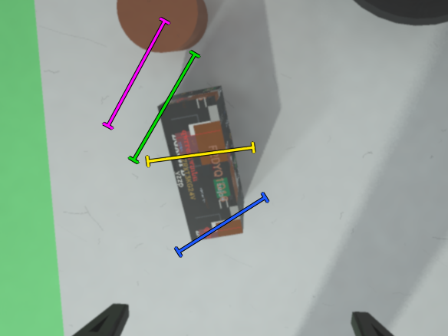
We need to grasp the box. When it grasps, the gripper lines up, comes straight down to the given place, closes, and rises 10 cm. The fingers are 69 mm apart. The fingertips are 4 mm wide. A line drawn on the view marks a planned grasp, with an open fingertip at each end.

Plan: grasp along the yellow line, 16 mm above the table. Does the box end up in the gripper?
Yes
